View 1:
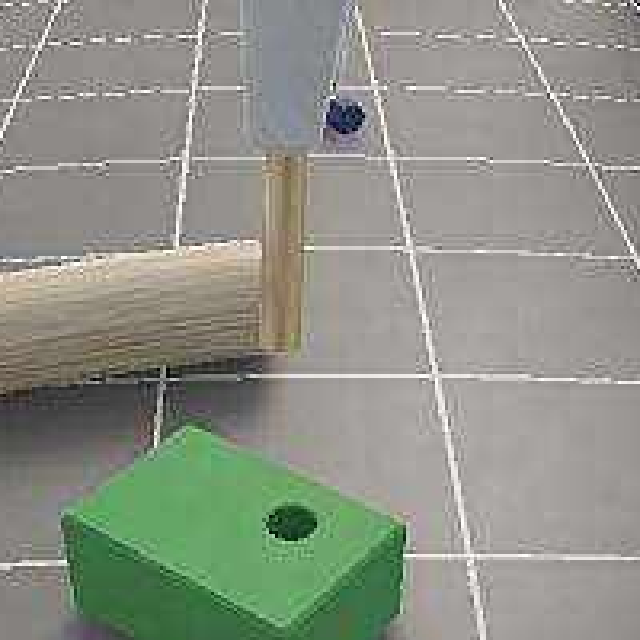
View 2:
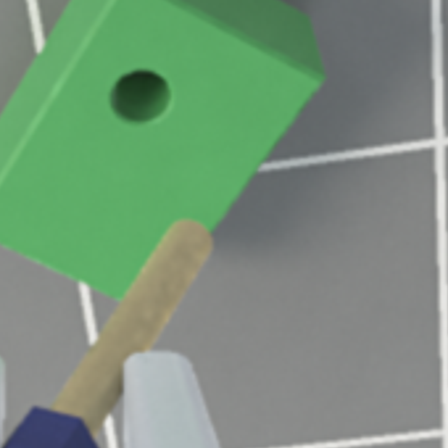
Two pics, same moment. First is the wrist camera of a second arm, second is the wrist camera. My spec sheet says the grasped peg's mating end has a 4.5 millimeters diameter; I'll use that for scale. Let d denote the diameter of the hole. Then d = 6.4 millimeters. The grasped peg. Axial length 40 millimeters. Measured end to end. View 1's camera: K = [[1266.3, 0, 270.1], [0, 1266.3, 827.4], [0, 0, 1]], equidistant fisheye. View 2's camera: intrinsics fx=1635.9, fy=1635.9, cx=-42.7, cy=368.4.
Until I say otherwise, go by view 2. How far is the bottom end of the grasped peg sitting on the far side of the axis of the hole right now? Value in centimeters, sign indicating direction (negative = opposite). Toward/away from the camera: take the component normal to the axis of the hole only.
0.11

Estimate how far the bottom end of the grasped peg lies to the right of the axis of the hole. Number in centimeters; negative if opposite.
0.36

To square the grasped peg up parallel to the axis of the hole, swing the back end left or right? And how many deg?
22° right

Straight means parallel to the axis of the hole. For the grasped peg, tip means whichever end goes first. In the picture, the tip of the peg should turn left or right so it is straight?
left

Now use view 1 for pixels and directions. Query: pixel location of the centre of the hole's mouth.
[291, 521]

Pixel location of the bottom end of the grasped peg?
[279, 347]

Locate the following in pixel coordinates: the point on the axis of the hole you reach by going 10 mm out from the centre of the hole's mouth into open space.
[290, 459]

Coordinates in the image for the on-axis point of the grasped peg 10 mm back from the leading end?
[282, 257]

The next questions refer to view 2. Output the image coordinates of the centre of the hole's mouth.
[141, 97]

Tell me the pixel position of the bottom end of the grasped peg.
[190, 240]

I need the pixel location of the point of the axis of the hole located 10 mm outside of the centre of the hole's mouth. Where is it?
[145, 142]

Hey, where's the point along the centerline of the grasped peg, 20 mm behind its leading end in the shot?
[116, 355]

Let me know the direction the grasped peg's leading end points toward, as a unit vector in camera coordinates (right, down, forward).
[0.42, -0.56, 0.71]

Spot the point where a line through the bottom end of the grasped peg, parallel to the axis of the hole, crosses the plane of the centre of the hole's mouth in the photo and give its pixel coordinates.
[175, 103]

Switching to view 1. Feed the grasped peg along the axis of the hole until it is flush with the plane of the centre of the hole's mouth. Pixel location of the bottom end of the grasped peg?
[281, 540]

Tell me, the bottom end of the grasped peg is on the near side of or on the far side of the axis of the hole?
near side
